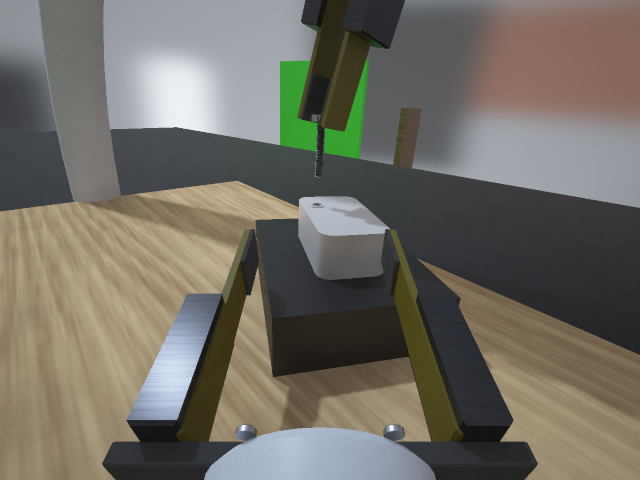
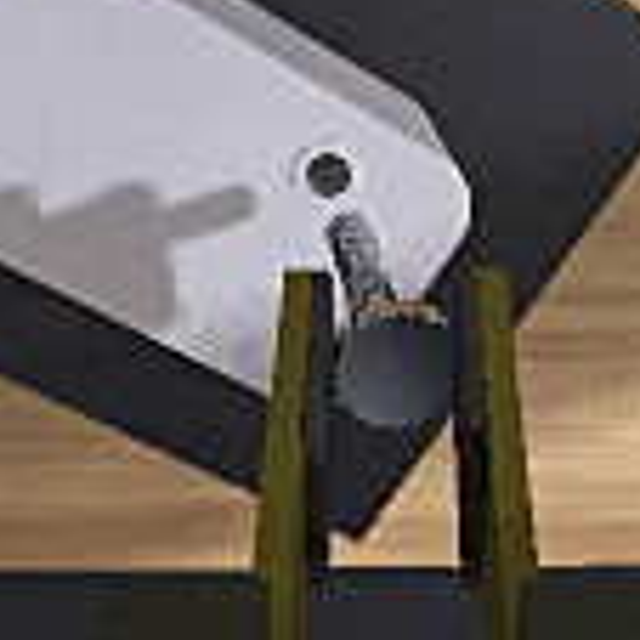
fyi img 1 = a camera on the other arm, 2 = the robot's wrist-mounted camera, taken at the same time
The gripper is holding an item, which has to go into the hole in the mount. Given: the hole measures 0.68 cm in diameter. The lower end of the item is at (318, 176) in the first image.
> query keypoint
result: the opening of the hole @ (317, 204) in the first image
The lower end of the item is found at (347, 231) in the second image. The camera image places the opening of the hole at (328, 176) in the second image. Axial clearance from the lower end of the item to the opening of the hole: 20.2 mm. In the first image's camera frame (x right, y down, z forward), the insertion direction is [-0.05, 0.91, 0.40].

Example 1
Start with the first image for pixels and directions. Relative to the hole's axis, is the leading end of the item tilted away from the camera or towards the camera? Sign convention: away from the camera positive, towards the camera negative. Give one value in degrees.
0

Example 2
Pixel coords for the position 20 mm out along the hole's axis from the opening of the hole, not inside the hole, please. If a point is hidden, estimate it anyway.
(318, 176)

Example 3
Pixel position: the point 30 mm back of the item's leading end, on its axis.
(321, 131)

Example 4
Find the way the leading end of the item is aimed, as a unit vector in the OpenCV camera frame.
[-0.05, 0.91, 0.40]

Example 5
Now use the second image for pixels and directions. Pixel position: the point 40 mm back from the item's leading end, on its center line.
(398, 370)

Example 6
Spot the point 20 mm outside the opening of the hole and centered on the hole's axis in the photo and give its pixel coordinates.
(347, 228)

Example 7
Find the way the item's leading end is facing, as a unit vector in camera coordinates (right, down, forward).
[-0.17, -0.43, 0.89]

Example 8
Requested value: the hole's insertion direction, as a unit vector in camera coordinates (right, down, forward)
[-0.17, -0.43, 0.89]

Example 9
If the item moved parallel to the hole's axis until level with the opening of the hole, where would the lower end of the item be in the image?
(327, 177)

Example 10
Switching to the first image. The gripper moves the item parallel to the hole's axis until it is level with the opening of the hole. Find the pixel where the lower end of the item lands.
(317, 204)
